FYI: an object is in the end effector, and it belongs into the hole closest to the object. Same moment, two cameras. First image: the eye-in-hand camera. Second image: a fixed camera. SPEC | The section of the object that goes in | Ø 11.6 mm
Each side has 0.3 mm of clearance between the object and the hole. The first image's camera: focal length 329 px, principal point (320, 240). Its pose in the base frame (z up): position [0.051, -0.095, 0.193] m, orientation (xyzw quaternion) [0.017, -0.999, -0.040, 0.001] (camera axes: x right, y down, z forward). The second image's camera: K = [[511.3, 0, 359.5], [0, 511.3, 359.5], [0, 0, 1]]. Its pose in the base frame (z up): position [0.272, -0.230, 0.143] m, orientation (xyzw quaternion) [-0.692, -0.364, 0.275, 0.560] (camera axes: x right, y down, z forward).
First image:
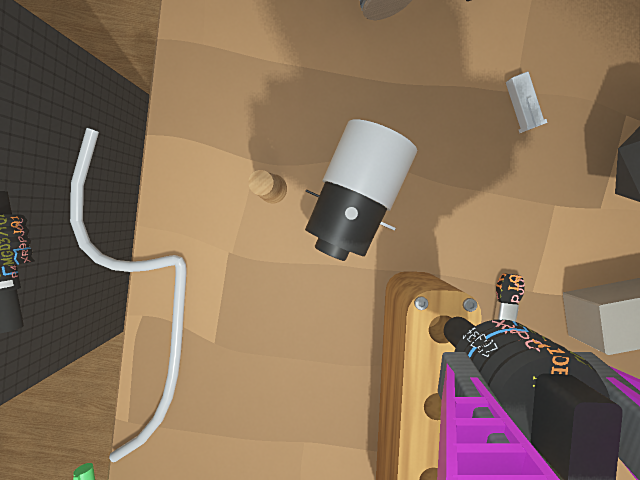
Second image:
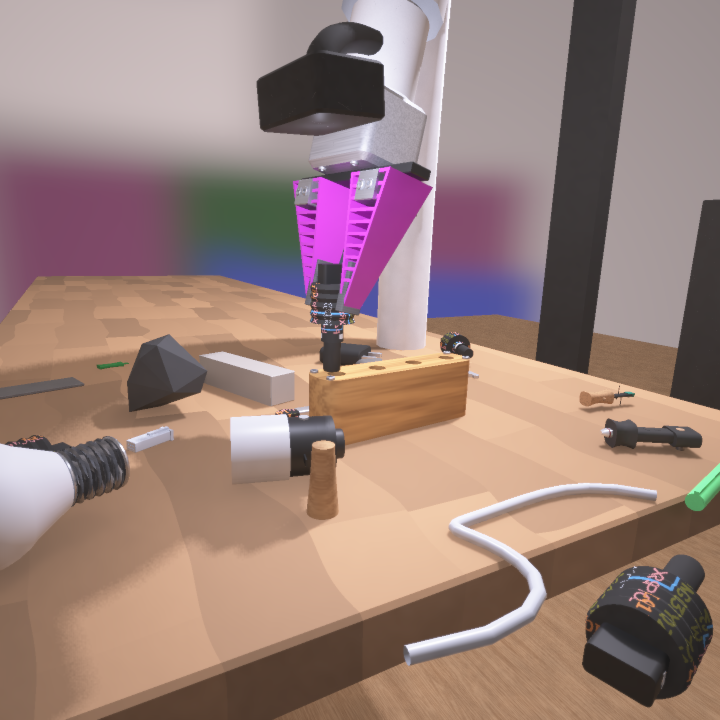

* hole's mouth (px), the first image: (443, 329)
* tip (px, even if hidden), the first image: (457, 329)
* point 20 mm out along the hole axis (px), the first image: (463, 349)
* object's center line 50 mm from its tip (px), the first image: (532, 394)
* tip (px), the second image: (331, 370)
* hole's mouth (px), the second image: (336, 373)
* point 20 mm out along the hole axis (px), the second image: (337, 344)
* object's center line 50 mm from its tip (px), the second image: (332, 295)
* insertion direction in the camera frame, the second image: [-0.03, 0.97, 0.22]
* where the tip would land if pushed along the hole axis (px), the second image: (331, 372)
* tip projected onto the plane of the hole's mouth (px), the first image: (455, 328)
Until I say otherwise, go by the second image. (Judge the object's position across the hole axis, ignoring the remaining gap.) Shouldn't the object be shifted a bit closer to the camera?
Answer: Yes
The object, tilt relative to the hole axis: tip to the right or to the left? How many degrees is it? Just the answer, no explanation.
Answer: right, 0.1 degrees
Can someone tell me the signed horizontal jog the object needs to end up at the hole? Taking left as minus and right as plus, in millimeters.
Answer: +3.3 mm
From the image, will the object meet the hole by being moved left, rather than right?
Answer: No
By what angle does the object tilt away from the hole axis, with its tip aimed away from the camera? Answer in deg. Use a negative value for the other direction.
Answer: +1.0
